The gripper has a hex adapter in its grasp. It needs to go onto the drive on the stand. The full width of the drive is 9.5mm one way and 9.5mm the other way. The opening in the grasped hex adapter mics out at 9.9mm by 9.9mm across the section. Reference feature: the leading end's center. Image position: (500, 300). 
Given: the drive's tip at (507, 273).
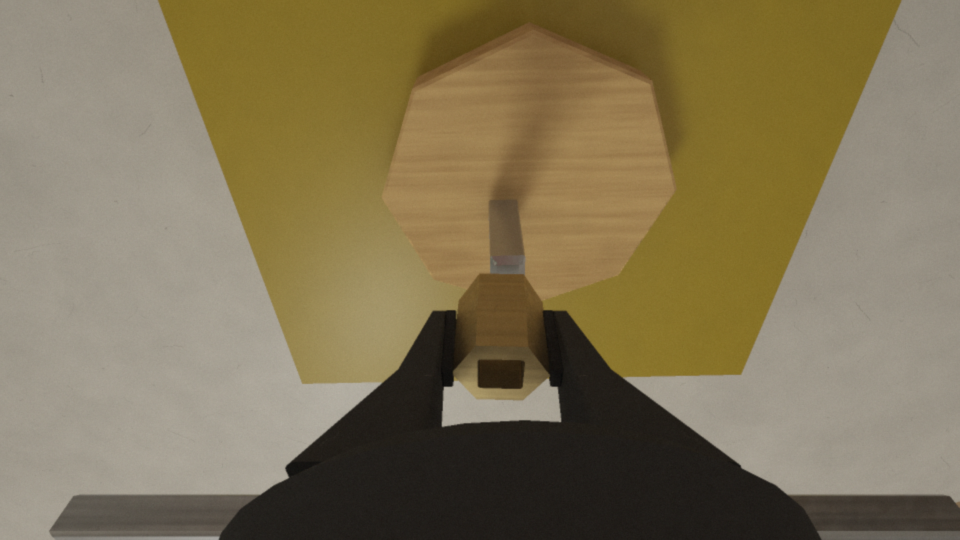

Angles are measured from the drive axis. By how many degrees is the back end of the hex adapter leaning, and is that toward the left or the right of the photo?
2°, toward the left.

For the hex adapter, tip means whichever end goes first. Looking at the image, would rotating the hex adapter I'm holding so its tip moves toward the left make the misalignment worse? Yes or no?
No

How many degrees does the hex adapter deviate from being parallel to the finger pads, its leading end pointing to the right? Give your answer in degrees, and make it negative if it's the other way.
2

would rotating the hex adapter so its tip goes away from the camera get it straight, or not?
yes
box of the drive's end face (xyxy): [493, 261, 522, 285]
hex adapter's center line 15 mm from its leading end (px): (500, 346)
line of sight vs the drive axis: 36°
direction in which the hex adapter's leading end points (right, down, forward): [0.03, -0.64, 0.77]

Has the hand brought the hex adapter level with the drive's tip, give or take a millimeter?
no
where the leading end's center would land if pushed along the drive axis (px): (499, 274)
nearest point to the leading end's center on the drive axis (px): (510, 300)
